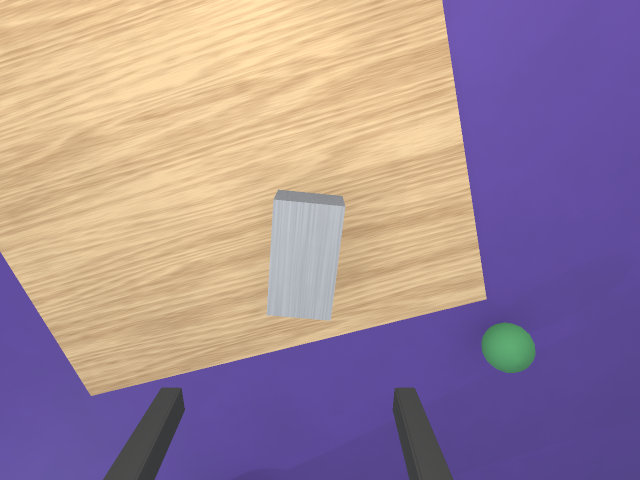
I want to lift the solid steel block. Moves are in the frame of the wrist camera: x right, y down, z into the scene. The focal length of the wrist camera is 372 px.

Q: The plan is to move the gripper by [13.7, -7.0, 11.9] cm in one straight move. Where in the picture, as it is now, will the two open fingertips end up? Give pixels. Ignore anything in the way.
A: [456, 215] and [565, 216]

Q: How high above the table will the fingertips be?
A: 0.6 cm

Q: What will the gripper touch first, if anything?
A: Nothing

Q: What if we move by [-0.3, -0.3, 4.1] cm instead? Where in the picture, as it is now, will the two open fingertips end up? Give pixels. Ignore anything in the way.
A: [210, 353] and [369, 353]

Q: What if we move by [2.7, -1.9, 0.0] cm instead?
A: [262, 343] and [472, 343]

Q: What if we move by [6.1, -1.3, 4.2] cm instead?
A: [350, 331] and [508, 331]

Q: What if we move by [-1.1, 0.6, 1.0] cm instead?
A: [162, 404] and [357, 404]
